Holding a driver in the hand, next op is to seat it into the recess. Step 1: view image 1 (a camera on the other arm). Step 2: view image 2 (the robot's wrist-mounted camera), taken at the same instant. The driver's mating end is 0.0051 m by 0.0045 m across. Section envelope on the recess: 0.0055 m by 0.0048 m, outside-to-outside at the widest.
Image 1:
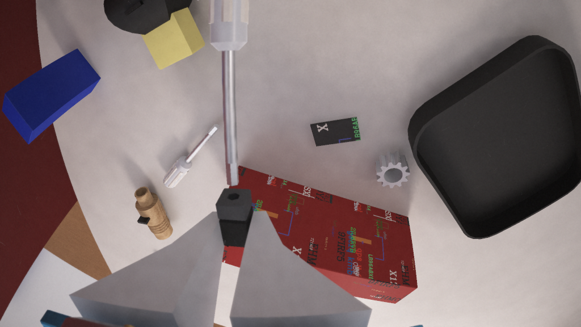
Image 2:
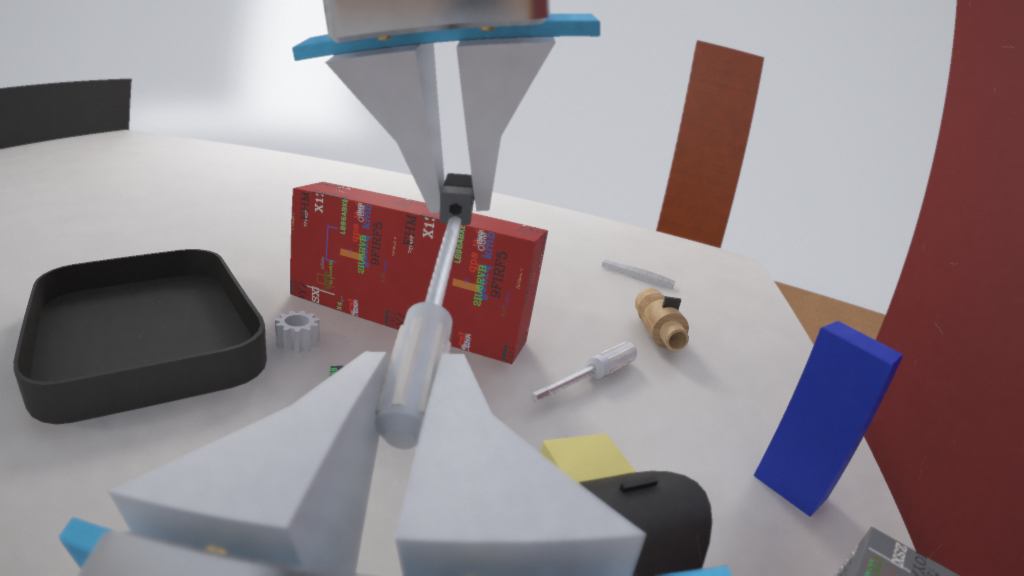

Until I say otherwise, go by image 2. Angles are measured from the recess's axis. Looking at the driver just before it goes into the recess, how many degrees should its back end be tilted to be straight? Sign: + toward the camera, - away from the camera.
+6°
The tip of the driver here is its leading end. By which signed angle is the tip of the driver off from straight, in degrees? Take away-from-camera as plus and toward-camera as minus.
-6°
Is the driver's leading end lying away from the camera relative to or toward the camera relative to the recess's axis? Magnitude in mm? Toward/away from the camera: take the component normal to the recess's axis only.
Away, 3.0 mm
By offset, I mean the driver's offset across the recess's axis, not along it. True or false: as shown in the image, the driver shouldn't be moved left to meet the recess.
False
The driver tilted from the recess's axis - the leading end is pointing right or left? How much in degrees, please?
Right, 1°
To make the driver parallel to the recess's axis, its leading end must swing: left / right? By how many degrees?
Left, 1°
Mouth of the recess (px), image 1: (233, 196)
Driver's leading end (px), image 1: (233, 183)
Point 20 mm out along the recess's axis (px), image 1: (227, 152)
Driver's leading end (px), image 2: (455, 221)
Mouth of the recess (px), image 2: (455, 209)
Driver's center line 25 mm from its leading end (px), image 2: (445, 259)
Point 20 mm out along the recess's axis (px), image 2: (449, 232)
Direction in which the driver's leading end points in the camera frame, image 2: [0.04, -0.61, 0.79]
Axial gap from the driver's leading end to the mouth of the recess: 4.2 mm
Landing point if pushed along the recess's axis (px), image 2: (456, 216)
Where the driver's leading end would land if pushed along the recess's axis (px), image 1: (234, 192)
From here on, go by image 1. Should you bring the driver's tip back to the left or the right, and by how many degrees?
The right, 4°
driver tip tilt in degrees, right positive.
-4
